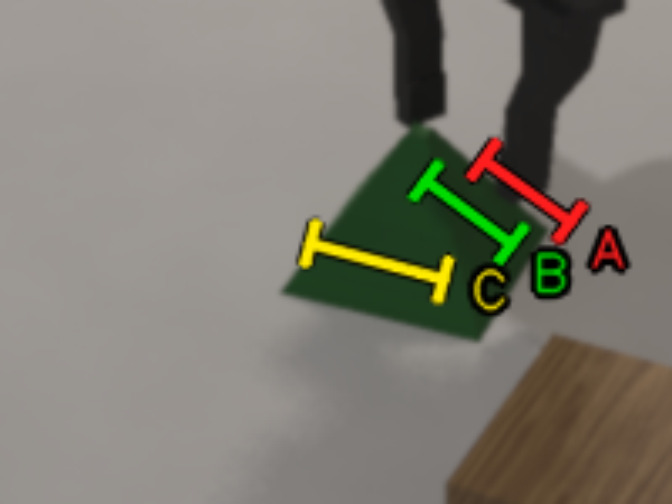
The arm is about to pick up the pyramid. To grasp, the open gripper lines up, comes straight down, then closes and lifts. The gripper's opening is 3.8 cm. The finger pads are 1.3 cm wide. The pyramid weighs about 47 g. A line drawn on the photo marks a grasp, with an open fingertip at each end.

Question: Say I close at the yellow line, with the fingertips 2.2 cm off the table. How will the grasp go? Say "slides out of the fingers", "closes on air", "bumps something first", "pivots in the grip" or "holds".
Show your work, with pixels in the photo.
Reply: Open fingertips: (310, 243) and (443, 279)
Way in: clear.
Between the pads: nothing. They close 1.1 cm to the side of it.
Answer: closes on air
